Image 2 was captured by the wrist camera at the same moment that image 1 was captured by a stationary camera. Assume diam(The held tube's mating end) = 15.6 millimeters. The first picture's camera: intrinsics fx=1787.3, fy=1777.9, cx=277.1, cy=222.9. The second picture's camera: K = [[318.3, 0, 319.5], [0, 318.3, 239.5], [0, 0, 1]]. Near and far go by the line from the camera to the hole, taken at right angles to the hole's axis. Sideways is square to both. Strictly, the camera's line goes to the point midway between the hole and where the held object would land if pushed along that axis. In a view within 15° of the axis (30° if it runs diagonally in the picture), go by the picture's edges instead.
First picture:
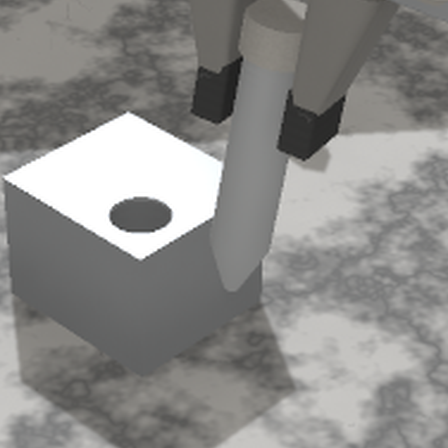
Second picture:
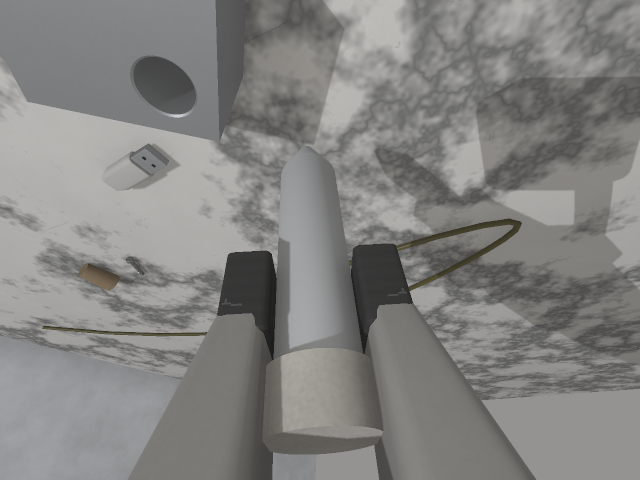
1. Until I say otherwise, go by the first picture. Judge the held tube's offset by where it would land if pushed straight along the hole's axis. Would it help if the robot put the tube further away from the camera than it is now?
Yes
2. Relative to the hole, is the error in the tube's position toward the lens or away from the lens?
Toward the lens
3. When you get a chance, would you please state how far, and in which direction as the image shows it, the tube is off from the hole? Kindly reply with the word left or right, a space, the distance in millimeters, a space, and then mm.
right 24 mm
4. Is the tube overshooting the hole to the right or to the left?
right
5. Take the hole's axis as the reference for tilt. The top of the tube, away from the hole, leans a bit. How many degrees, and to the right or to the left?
8.3° to the right
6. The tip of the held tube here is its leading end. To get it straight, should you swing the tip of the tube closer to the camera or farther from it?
farther
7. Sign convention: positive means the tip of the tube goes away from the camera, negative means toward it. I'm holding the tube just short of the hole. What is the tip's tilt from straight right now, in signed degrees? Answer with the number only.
-2.7
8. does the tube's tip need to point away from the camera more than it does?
yes
